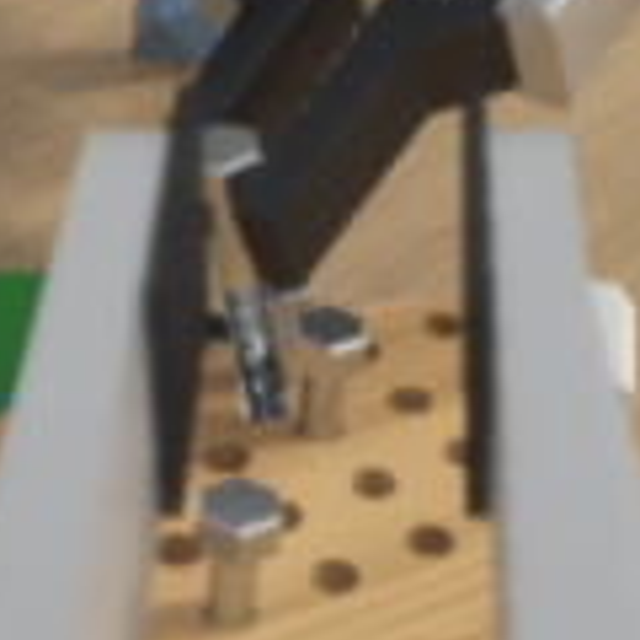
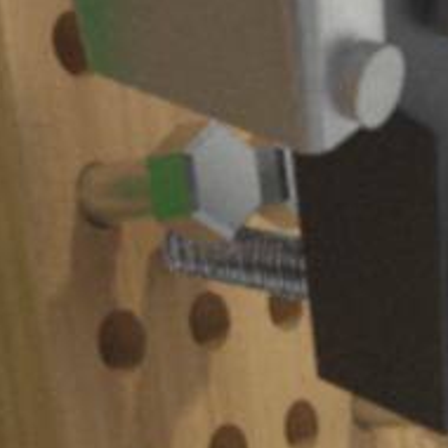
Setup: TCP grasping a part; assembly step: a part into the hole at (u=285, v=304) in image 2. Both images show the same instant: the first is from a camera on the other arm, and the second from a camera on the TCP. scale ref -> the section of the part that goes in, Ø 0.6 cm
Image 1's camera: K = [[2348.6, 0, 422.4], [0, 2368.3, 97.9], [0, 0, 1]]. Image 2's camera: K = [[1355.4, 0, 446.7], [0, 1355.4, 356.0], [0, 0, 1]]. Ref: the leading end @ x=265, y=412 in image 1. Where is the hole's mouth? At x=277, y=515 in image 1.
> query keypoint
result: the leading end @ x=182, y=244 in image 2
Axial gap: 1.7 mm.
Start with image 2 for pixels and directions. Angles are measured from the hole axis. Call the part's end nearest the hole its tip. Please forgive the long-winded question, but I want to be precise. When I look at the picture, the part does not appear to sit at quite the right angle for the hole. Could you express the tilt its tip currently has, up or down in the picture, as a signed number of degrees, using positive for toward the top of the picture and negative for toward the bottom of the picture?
+12°
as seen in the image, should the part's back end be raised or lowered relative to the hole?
it should be raised.
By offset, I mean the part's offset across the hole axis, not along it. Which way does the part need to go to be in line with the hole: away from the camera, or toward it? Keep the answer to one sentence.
It needs to go away from the camera.
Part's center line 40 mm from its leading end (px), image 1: x=222, y=152
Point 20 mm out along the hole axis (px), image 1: x=290, y=379
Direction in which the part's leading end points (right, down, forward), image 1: [0.09, 0.84, 0.54]
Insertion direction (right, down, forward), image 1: [-0.10, 0.88, 0.47]
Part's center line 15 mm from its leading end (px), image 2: x=298, y=267
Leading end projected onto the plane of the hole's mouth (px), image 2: x=170, y=245
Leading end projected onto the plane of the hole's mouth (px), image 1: x=265, y=422
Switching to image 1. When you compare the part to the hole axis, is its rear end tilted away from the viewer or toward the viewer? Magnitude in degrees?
Toward, 4°
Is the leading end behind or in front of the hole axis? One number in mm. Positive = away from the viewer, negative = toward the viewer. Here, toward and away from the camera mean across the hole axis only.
18.6
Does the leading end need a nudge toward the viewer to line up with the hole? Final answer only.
Yes
